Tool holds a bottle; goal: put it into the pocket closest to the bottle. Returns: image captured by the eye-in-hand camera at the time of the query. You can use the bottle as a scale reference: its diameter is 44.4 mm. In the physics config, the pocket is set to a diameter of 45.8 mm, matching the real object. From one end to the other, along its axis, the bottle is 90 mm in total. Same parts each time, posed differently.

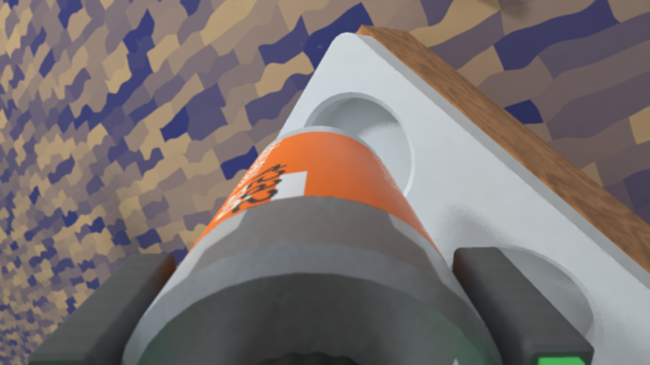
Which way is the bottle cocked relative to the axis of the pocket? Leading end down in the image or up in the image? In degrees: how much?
16° up
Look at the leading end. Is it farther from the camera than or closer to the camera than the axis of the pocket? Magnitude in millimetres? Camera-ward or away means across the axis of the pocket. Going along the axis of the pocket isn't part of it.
1.7 mm closer
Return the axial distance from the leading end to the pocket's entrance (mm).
28.6

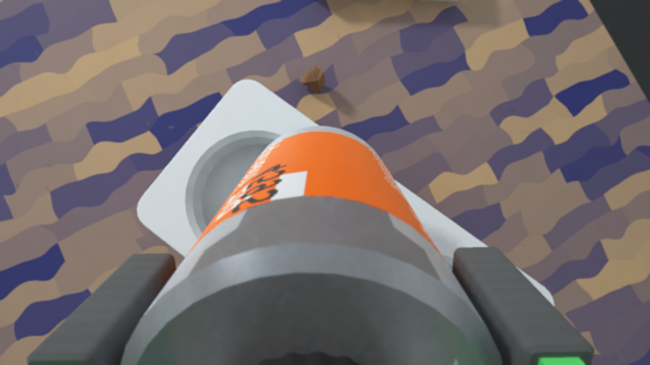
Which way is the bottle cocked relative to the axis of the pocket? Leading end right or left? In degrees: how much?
0°
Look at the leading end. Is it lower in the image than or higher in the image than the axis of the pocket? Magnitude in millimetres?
1.4 mm lower
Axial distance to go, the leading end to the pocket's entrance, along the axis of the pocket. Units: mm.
Unclear when looking along the axis: roughly 11 to 25 mm. A look from the side would settle it.

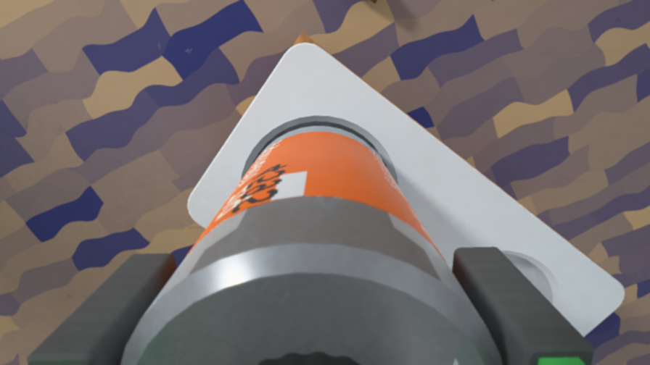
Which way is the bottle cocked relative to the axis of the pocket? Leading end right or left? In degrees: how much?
0°
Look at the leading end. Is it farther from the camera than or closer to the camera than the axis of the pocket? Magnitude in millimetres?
0.0 mm
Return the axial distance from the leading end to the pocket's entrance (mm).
0.2

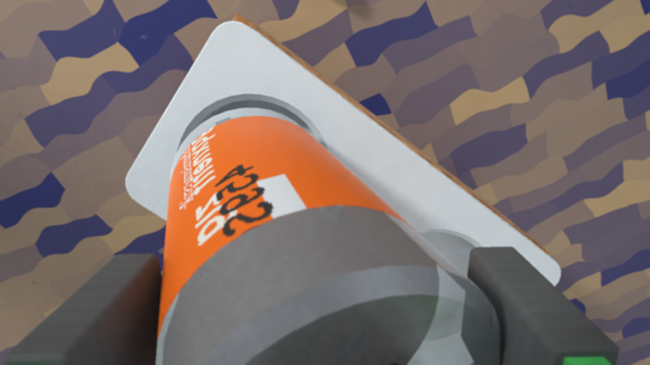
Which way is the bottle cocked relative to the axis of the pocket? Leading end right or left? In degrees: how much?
19° left
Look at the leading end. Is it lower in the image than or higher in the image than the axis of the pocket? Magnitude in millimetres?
0.1 mm higher
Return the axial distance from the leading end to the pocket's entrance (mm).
7.2

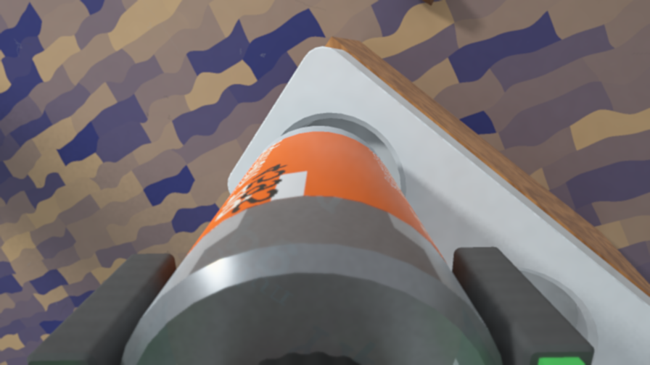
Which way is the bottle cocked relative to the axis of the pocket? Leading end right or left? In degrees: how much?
19° left
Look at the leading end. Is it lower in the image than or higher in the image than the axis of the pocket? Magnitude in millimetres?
0.3 mm higher
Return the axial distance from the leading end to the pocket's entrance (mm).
11.1
